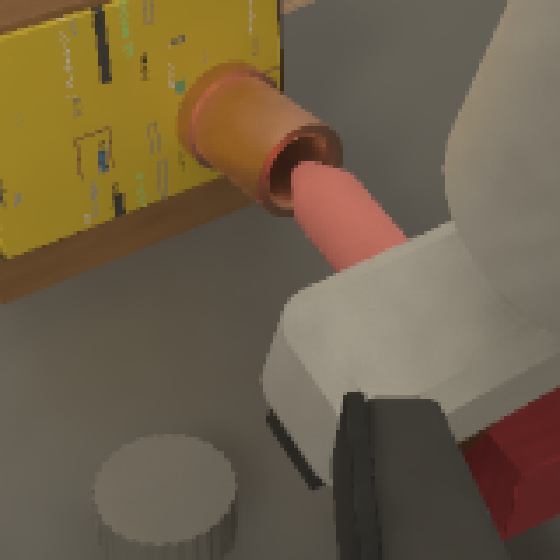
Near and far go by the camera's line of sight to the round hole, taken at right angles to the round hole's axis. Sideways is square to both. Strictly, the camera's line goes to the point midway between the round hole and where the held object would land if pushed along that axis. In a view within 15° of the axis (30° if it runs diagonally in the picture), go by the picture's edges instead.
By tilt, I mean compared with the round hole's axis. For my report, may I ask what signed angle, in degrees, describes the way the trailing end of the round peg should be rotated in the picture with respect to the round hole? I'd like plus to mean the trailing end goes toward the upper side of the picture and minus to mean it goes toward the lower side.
+11°
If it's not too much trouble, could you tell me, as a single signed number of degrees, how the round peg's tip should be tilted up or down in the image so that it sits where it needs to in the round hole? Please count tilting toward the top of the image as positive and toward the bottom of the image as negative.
-11°
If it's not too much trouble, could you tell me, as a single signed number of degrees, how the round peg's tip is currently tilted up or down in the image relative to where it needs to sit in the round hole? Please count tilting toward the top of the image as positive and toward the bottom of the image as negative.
+11°
